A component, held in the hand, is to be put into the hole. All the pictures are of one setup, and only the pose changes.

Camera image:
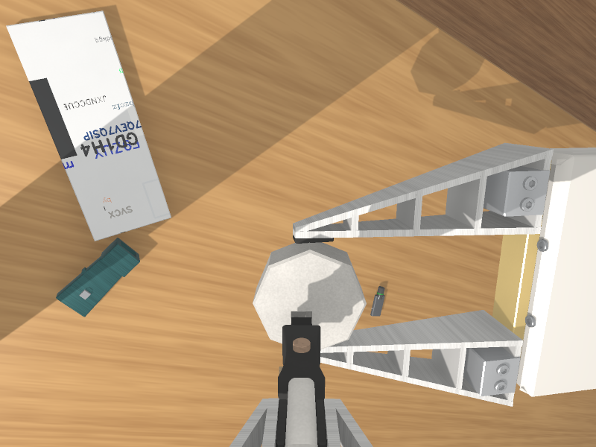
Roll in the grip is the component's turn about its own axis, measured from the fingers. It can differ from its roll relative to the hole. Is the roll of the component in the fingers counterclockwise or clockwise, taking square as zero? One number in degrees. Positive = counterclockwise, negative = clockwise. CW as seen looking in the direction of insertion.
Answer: 0

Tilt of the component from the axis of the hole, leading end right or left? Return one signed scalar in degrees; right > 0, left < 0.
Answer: 0

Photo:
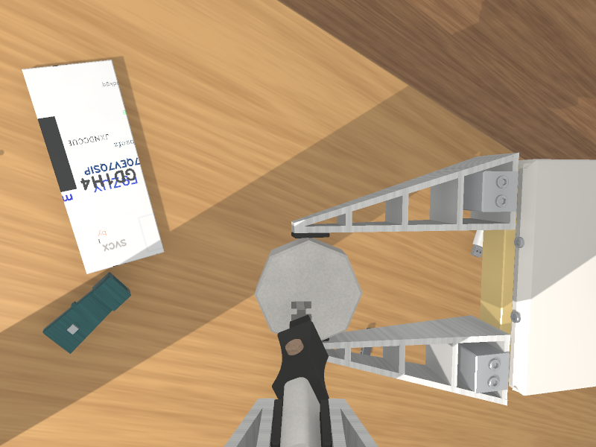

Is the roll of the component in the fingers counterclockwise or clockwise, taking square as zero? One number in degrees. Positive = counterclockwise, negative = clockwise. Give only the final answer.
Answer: 23

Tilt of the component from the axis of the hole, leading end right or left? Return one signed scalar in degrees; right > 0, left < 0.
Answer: 4

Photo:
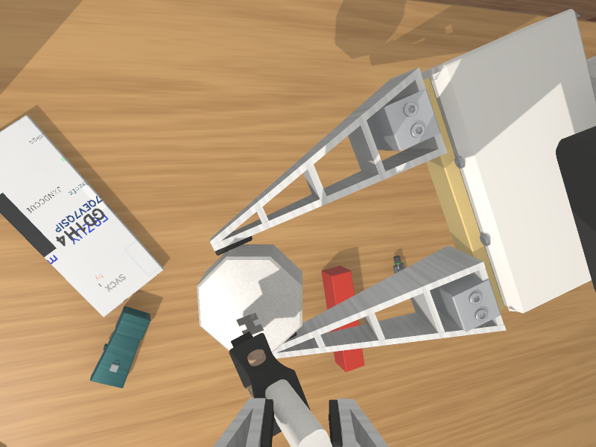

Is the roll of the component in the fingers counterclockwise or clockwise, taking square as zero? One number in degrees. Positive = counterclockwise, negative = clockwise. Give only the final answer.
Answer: 20

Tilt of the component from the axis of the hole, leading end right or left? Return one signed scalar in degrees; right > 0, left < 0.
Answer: -21

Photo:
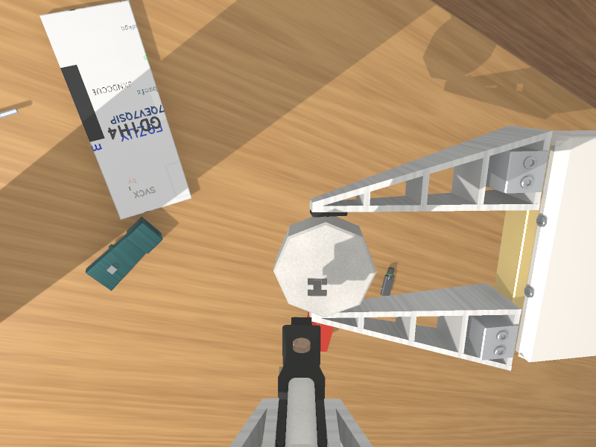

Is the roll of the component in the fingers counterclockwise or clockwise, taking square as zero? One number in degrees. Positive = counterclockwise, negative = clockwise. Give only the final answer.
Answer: 0

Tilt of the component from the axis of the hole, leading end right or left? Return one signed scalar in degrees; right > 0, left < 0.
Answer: -1

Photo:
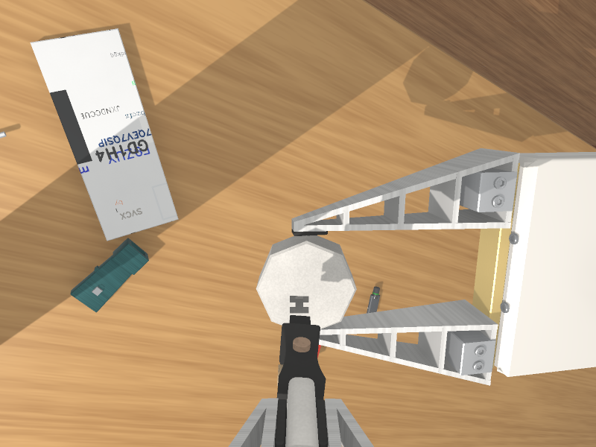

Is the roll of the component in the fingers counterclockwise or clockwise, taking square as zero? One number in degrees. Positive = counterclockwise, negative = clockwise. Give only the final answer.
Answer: -5

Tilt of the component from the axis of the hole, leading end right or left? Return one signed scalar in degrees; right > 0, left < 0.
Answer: -1

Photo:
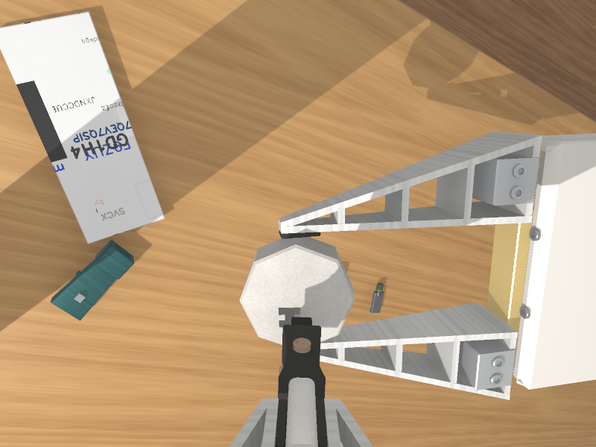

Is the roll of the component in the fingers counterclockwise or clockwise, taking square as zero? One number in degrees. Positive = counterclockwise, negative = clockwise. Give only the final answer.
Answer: -2

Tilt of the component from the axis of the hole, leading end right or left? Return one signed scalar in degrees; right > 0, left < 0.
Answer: 0

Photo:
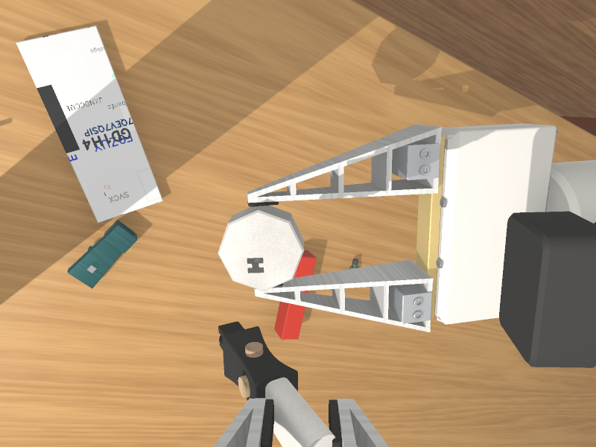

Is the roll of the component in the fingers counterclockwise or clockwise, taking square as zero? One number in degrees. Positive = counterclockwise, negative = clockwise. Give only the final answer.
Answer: 0

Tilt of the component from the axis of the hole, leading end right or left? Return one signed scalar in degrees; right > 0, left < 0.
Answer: -27

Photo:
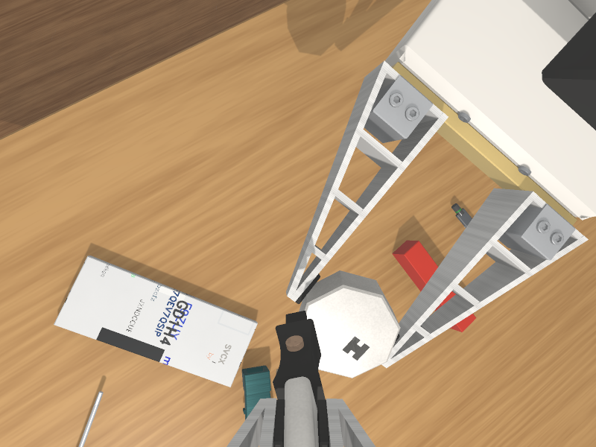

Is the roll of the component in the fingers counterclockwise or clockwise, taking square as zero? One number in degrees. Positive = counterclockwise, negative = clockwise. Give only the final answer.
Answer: 12

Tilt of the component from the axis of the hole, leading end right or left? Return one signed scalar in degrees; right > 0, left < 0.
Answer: -2
